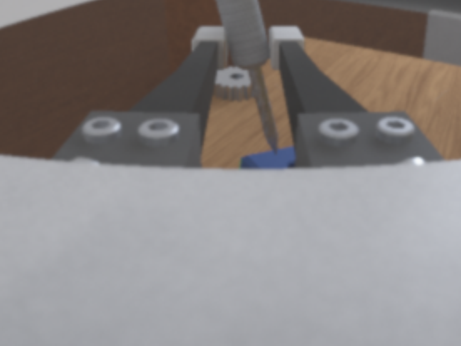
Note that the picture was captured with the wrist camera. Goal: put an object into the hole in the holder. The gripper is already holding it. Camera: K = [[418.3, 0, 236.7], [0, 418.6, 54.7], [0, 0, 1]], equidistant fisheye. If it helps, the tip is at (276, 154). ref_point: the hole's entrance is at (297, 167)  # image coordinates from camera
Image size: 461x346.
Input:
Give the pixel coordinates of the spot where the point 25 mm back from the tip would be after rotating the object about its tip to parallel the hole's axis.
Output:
(288, 88)
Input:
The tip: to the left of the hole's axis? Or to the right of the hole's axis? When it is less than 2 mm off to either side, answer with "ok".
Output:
Left
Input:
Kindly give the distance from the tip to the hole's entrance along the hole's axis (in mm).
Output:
4.1
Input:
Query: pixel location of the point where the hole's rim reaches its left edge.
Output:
(287, 165)
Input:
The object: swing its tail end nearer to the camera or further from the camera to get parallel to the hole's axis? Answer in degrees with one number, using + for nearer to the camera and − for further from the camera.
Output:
0
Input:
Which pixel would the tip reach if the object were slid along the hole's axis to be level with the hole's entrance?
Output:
(274, 164)
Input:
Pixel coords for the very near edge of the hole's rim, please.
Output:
(296, 172)
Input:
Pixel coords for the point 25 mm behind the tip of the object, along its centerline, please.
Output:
(259, 88)
